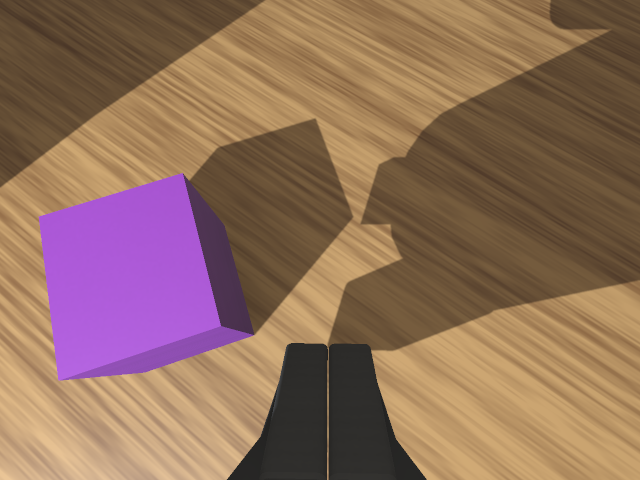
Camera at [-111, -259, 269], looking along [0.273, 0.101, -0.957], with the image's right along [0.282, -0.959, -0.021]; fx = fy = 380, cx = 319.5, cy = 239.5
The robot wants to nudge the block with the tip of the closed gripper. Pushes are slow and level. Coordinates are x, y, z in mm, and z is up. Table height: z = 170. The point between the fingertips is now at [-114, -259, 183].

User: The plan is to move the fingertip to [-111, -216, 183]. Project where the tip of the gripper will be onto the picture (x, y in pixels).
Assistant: [148, 301]

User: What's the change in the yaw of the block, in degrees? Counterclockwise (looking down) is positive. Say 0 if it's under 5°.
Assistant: -27

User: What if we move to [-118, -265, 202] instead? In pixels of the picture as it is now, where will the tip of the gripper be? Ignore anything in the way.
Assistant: [354, 407]

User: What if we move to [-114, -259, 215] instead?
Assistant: [328, 377]

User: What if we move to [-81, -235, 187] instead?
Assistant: [267, 197]

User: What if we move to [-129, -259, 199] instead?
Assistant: [302, 466]
